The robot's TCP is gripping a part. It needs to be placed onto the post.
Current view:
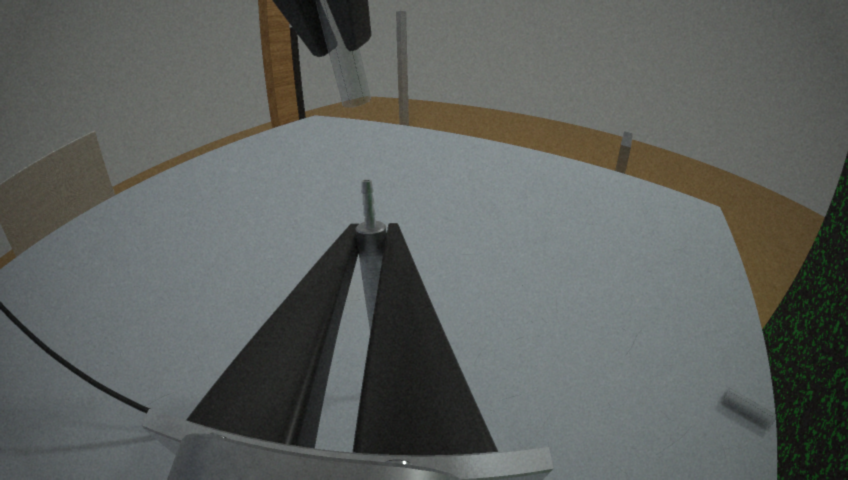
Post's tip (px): (366, 180)
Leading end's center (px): (357, 102)
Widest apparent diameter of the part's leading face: 29 px
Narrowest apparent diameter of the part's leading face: 8 px
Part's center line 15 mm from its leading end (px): (347, 64)
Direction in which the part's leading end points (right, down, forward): [0.15, 0.72, 0.67]
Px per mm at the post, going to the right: 2.6
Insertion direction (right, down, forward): [0.02, 0.89, 0.45]
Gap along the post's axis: 30.4 mm
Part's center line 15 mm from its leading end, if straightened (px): (355, 62)
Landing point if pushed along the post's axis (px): (362, 180)
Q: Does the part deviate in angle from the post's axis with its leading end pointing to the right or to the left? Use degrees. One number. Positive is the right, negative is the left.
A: 10
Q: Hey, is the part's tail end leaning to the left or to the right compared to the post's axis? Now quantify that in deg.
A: 10° left
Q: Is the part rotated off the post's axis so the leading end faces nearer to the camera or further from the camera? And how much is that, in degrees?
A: 14° further
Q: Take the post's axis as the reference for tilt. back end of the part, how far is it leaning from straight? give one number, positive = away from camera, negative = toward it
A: -14°
